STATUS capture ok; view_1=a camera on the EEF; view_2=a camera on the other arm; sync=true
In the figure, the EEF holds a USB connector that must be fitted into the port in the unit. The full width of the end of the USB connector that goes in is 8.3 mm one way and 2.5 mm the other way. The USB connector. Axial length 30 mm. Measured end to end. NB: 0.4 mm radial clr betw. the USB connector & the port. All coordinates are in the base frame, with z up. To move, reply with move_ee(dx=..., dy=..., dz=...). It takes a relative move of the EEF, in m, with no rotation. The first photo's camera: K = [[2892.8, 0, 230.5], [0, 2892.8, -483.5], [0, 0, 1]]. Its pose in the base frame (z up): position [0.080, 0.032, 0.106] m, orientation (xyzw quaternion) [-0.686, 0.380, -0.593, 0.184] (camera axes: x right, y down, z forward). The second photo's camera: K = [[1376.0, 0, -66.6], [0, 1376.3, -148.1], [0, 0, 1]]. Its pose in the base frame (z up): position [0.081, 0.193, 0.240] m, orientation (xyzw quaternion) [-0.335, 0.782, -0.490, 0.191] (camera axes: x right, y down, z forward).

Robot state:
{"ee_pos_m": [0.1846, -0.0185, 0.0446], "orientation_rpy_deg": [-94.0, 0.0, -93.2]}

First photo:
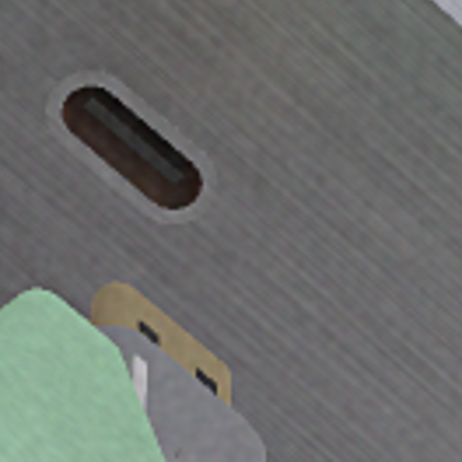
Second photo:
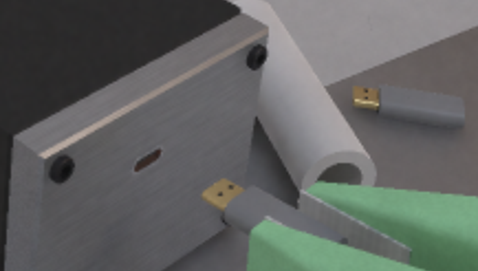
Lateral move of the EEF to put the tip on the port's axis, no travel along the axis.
move_ee(dx=0.0003, dy=0.0037, dz=-0.0002)

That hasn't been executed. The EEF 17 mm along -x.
move_ee(dx=-0.0170, dy=0.0000, dz=0.0000)
